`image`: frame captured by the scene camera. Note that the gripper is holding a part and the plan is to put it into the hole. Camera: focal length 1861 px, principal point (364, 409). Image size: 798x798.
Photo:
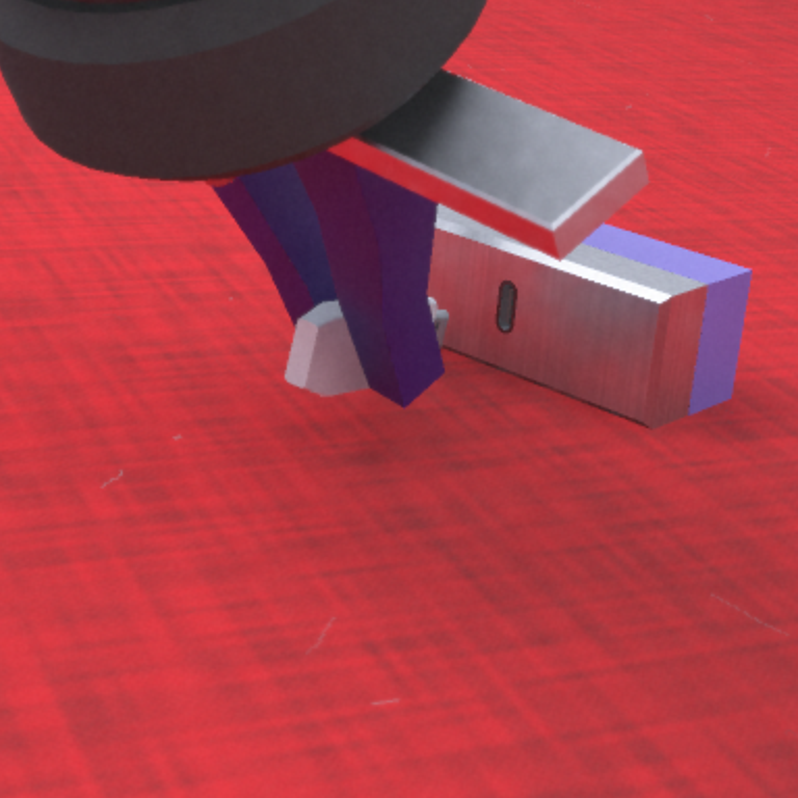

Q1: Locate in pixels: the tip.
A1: (439, 331)

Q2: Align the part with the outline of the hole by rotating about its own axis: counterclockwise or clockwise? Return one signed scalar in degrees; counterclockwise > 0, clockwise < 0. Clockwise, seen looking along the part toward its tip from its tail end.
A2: 4

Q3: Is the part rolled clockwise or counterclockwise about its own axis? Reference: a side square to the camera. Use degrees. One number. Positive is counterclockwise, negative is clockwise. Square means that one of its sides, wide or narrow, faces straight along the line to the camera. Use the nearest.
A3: -28

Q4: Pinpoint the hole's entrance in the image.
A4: (506, 306)

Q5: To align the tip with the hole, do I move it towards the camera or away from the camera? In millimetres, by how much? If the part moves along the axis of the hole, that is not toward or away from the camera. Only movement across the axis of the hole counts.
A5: Towards, 0.3 mm

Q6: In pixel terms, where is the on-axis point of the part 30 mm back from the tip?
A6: (334, 348)

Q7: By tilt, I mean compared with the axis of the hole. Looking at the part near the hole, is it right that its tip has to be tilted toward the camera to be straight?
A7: Yes

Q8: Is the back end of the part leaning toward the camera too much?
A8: Yes

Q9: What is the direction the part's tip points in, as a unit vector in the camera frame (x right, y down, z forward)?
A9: [0.60, -0.12, 0.79]

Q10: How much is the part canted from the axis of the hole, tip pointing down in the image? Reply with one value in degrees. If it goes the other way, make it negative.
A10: 5

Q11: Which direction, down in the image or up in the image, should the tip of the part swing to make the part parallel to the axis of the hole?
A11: Up

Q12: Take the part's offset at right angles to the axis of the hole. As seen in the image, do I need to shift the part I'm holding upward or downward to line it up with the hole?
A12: upward

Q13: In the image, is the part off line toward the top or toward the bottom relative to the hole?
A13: Toward the bottom

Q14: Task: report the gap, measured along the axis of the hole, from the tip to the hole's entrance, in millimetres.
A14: 18.6 mm

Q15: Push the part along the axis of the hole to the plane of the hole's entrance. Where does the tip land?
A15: (506, 311)

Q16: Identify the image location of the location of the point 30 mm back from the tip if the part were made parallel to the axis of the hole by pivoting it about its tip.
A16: (319, 368)
